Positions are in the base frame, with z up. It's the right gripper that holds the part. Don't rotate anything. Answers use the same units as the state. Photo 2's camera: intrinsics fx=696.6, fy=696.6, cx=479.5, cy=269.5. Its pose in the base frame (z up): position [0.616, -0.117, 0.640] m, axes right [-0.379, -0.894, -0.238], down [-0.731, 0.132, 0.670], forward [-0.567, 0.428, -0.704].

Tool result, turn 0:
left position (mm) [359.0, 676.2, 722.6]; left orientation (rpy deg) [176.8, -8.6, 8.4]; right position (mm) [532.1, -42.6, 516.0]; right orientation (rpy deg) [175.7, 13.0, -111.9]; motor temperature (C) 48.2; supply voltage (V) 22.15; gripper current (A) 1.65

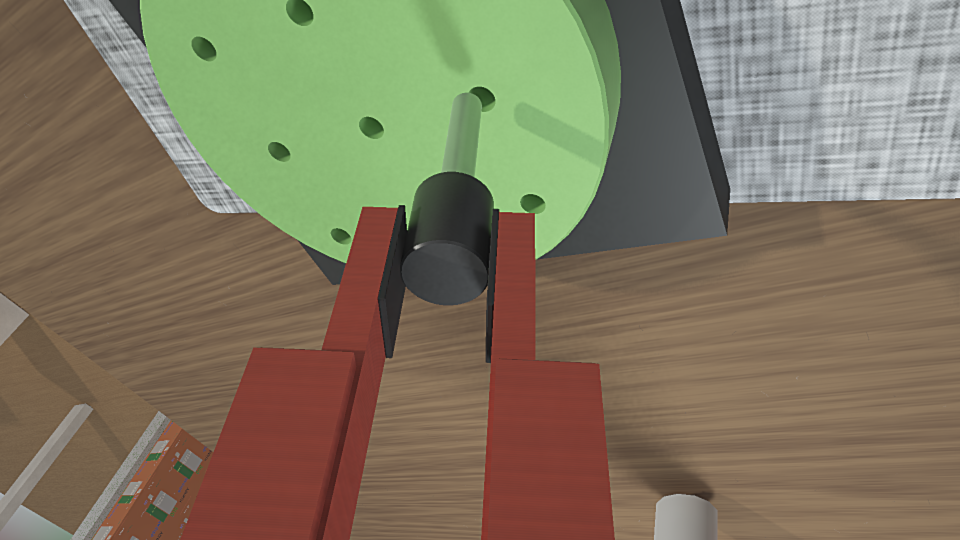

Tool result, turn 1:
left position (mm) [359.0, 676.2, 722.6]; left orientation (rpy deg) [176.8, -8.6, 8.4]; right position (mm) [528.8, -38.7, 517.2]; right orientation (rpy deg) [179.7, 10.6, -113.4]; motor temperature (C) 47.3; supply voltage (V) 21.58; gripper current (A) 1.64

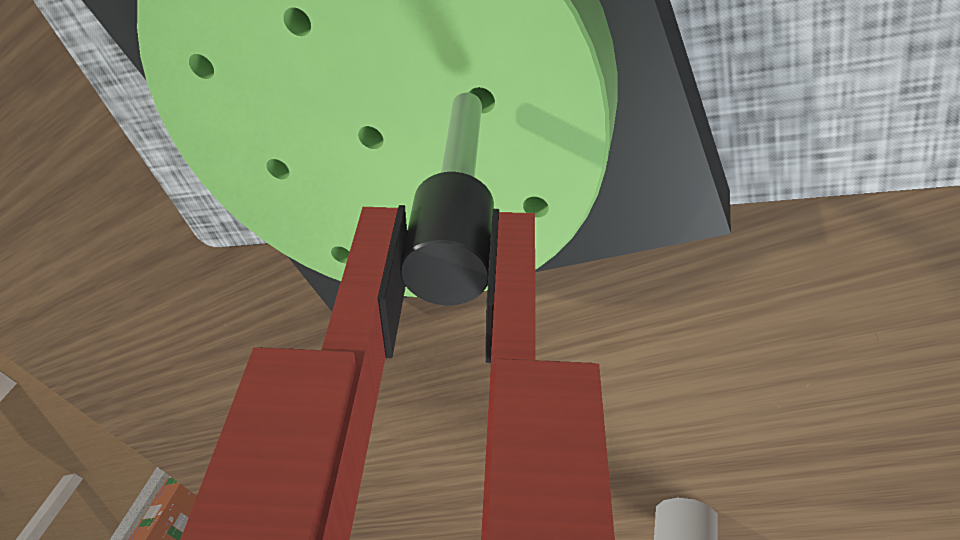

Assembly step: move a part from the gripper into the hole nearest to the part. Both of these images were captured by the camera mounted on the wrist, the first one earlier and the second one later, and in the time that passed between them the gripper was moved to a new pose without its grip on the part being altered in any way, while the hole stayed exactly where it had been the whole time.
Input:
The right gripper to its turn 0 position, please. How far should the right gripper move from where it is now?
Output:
[3.3, -3.9, -1.2]

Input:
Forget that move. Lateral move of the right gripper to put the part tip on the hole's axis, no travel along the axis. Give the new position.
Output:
[524.3, -38.5, 517.2]

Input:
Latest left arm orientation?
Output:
[176.8, -8.6, 8.4]

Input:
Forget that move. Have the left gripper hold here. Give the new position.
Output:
[359.0, 676.2, 722.6]
